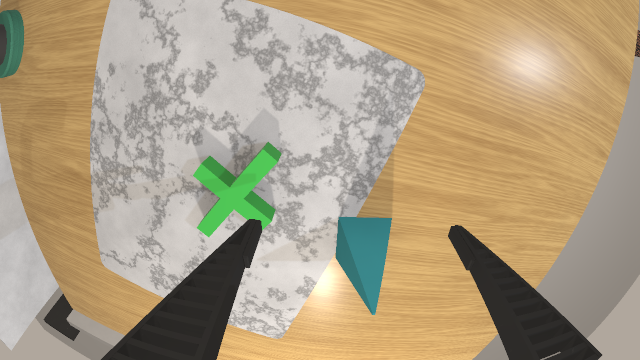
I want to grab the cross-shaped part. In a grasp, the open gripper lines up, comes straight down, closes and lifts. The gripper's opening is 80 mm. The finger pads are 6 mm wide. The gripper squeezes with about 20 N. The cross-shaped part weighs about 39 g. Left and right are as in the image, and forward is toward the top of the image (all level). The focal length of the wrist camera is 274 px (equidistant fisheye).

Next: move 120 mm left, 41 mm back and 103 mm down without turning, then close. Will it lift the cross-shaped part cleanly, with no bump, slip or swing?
No.

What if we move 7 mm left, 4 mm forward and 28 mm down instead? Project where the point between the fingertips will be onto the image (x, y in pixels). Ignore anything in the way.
(341, 189)

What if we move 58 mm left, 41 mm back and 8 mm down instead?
(241, 278)

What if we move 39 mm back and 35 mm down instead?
(349, 248)

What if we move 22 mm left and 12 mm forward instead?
(305, 203)
